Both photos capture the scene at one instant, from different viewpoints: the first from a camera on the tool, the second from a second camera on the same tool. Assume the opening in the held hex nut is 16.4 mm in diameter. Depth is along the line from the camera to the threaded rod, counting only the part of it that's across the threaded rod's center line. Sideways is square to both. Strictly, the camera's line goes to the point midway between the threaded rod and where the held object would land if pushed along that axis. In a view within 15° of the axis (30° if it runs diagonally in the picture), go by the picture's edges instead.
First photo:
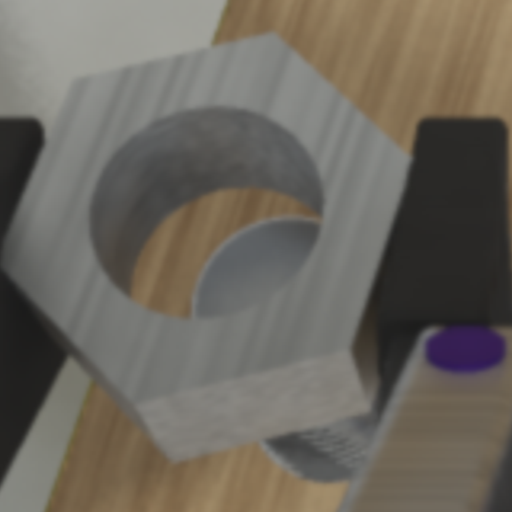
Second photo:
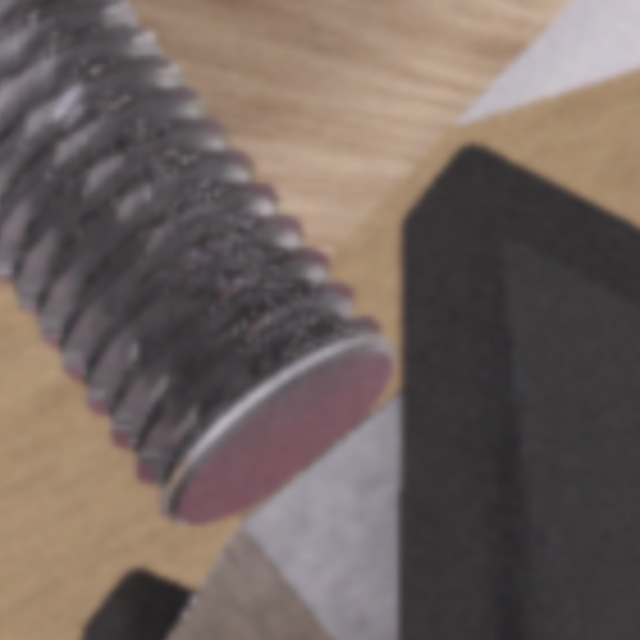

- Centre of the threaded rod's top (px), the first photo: (287, 304)
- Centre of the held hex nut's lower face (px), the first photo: (238, 284)
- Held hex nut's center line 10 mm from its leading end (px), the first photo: (215, 230)
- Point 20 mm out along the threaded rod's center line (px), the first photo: (246, 215)
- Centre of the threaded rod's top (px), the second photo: (289, 439)
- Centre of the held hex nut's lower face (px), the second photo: (371, 480)
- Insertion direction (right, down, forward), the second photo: [-0.60, -0.69, 0.39]
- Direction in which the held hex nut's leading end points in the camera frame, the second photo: [-0.64, -0.69, 0.34]
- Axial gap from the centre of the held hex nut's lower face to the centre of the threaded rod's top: 5.2 mm
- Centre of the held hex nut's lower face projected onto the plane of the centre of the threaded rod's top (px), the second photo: (315, 406)
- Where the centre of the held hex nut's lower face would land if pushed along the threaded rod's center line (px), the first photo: (249, 305)
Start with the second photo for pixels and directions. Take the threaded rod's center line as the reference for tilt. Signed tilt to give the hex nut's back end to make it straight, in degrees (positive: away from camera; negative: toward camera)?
-3°
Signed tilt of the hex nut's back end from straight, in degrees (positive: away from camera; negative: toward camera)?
+3°
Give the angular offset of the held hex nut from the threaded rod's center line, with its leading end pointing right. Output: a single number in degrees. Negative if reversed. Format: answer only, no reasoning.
-3
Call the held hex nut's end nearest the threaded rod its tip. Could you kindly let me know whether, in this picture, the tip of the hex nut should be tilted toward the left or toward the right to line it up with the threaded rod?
The tip should be tilted toward the right.
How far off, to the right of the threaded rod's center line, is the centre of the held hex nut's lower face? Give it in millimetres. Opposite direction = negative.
2.3
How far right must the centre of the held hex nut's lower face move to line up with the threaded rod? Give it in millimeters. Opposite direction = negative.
-2.3
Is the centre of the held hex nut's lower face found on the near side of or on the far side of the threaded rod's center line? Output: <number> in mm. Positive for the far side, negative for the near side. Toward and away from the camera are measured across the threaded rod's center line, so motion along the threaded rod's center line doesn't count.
-1.9
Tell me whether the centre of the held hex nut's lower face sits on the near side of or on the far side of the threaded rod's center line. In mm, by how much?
1.9 mm to the near side
